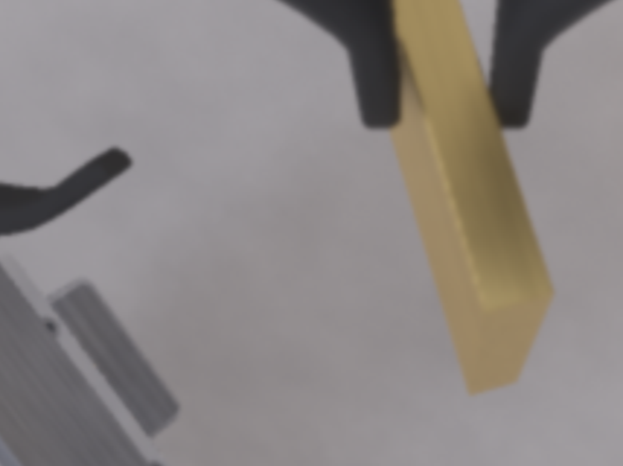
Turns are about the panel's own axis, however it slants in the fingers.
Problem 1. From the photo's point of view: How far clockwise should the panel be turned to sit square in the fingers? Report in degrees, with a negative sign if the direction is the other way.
16
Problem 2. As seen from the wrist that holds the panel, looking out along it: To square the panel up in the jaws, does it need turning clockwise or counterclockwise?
Clockwise
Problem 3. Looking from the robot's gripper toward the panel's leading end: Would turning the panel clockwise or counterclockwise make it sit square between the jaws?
Clockwise
